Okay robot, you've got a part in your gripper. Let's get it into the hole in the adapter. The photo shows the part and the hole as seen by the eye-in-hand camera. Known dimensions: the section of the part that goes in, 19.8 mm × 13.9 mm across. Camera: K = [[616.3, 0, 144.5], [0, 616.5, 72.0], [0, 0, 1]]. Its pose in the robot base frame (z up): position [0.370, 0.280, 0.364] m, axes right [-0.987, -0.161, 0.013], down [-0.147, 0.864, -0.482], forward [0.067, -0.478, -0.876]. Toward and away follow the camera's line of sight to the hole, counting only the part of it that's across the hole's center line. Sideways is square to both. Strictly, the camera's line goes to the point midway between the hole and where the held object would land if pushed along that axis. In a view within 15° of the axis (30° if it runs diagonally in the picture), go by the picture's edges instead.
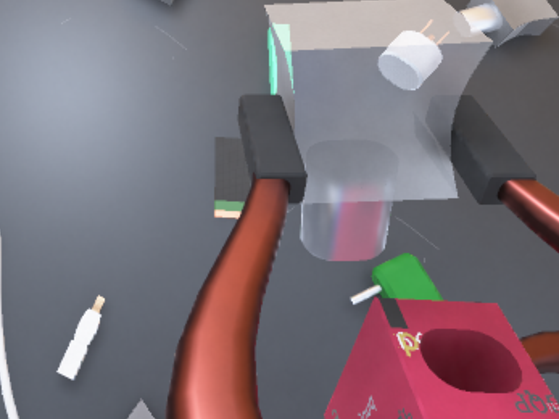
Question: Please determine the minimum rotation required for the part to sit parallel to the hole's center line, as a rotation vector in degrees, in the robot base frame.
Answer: [-3, -8, -4]
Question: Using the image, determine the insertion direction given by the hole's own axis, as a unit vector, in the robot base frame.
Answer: [0.00, 0.51, -0.86]
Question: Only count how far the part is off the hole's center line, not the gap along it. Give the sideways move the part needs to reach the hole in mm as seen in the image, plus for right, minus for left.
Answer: +32 mm
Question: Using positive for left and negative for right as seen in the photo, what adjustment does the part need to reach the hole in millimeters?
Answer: -32 mm
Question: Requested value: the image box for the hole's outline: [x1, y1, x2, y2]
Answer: [420, 328, 522, 393]
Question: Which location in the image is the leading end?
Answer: (341, 240)
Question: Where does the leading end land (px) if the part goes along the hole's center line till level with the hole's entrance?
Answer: (340, 245)
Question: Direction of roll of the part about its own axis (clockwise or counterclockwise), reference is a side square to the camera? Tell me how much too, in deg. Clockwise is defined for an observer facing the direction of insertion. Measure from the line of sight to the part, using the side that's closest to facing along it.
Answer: 20° counterclockwise
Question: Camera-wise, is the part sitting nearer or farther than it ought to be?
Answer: farther
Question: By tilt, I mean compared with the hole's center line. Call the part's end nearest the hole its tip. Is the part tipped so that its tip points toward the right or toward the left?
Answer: Its tip points toward the right.
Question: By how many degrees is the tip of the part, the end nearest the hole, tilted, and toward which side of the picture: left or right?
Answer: 9° to the right
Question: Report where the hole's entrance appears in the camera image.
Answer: (470, 359)
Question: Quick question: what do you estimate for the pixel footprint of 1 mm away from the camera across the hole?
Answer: 3.6
